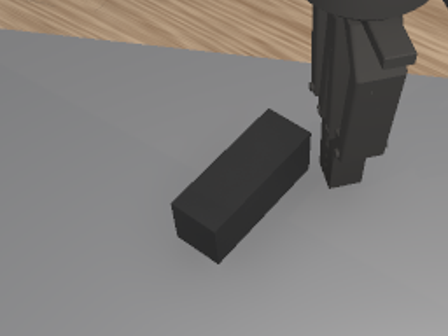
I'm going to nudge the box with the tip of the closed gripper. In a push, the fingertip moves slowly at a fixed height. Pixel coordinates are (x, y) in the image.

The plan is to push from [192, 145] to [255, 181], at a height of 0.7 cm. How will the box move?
It slides, and turns clockwise by about 35° (seen from above).
